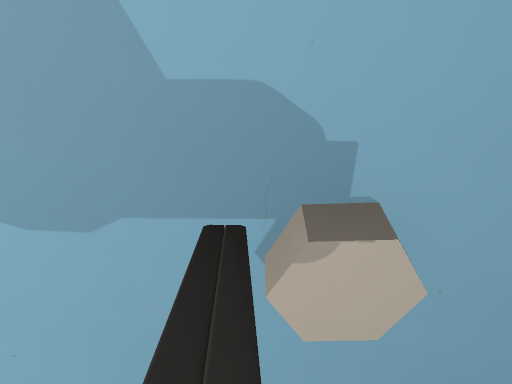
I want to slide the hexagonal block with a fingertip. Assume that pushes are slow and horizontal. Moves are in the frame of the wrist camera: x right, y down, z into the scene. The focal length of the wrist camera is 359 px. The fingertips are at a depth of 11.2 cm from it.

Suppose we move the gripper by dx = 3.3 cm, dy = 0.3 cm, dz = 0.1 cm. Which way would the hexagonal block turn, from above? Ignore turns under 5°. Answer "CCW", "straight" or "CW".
CW

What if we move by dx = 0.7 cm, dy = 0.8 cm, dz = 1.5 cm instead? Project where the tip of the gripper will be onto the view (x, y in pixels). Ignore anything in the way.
(247, 248)
